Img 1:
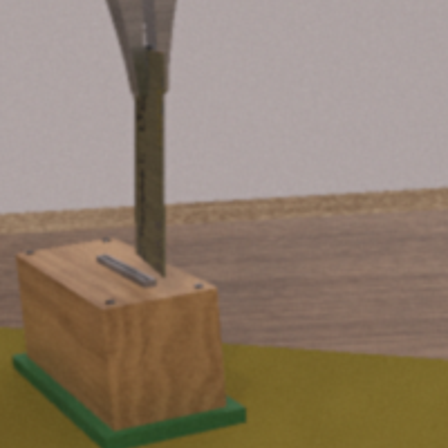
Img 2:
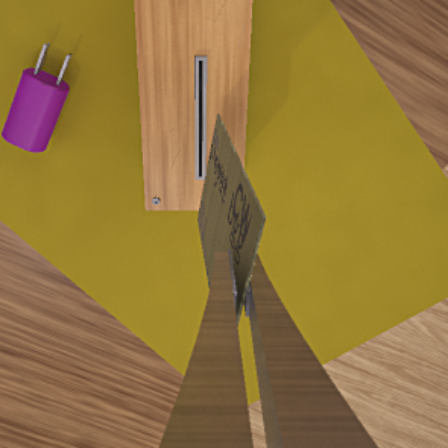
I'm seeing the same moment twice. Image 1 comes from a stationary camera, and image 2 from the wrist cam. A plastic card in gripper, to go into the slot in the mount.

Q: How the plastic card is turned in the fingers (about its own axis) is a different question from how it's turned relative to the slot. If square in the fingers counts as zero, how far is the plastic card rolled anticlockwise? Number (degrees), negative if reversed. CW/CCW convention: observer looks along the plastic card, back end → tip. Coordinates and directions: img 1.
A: -9.3
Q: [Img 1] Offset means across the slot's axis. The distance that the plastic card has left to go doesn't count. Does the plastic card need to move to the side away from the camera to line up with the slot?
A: Yes
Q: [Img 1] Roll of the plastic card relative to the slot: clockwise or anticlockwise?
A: Clockwise
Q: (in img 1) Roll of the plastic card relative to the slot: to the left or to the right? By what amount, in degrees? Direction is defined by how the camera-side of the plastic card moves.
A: 9.3° left
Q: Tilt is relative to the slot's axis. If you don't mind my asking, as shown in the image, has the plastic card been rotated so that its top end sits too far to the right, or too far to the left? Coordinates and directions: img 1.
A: Its top end sits 4.7° too far to the right.
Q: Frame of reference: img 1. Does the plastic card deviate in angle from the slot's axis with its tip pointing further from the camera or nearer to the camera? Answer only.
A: Nearer
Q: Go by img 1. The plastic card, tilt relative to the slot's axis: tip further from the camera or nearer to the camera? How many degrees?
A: 2.1° nearer
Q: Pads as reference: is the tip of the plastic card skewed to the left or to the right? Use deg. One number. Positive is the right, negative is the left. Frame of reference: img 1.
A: -5.1
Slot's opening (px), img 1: (124, 266)
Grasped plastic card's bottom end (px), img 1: (149, 265)
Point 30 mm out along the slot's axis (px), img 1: (118, 196)
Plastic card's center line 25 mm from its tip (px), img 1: (149, 204)
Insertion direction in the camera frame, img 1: [0.09, 0.97, 0.25]
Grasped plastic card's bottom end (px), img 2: (207, 169)
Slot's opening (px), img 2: (200, 122)
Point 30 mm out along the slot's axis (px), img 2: (201, 147)
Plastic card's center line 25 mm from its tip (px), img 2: (214, 195)
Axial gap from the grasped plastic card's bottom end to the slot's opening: 4 mm
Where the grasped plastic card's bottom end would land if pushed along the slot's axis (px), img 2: (207, 165)
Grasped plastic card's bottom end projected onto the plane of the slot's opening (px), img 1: (150, 275)
